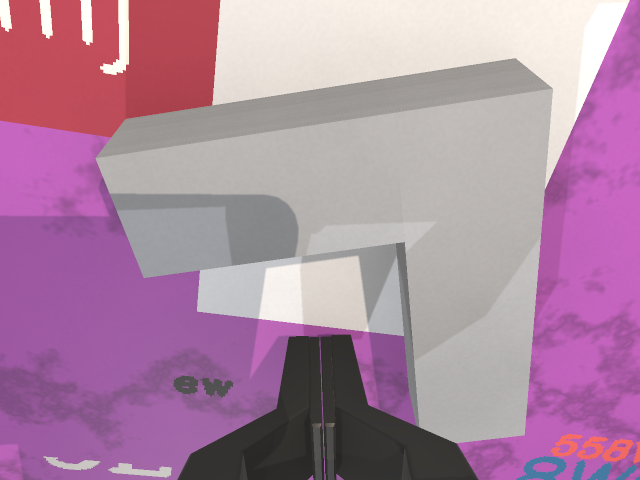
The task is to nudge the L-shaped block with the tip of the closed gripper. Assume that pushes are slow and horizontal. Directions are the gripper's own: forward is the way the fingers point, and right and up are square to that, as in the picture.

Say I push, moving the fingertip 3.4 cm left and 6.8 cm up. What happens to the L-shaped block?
It slides, and turns clockwise by about 35° (seen from above).

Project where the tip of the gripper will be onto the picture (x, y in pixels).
(114, 95)

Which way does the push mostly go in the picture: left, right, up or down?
up

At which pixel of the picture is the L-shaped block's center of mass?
(394, 245)

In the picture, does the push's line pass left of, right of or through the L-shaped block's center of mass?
Left of it
